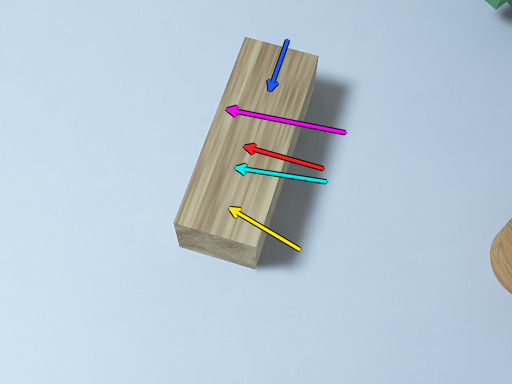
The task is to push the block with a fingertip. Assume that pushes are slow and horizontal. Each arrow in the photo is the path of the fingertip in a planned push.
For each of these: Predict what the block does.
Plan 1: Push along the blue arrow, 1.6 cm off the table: It slides along with almost no turn.
